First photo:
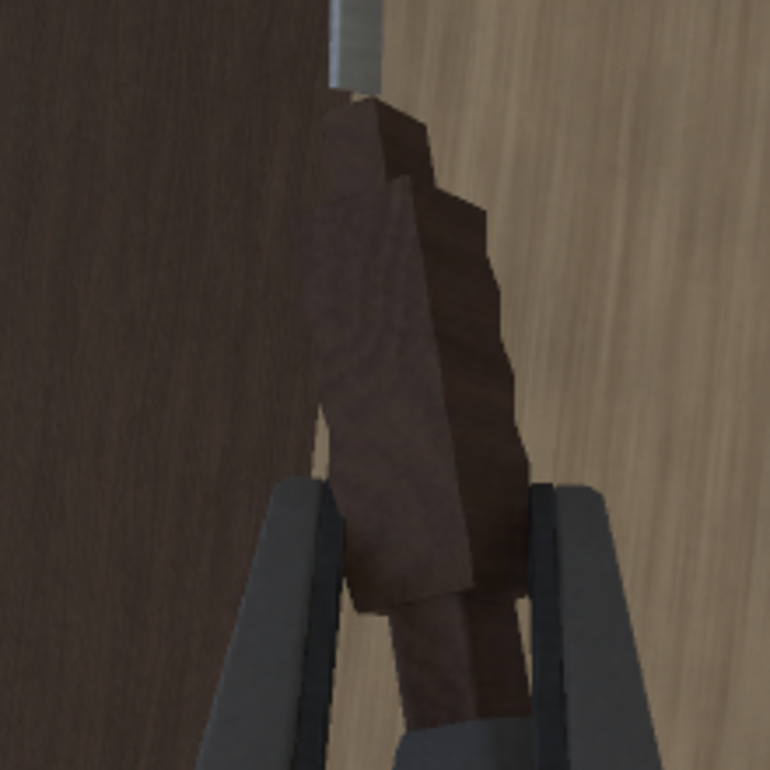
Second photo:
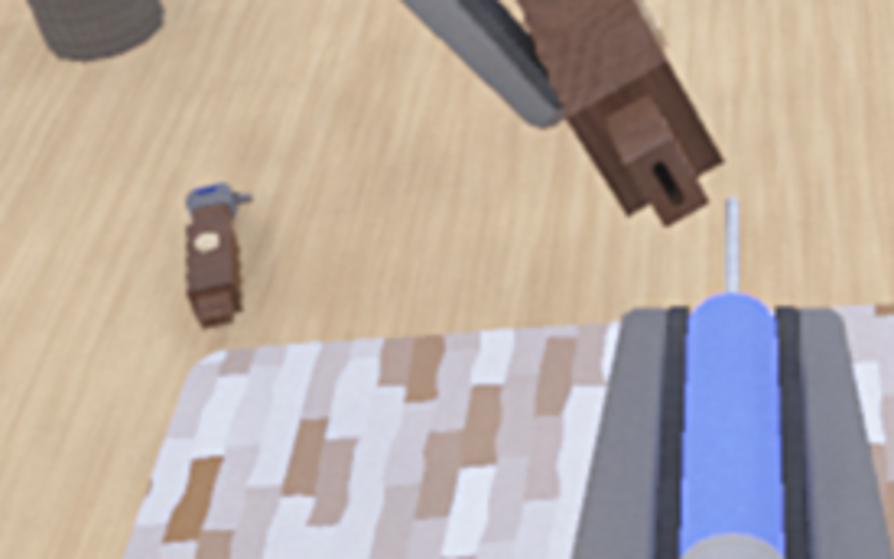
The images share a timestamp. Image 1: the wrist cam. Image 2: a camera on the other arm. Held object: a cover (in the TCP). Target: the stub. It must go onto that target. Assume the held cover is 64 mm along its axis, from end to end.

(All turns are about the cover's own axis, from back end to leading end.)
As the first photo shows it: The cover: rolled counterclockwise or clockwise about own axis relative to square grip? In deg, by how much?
Counterclockwise, 29°
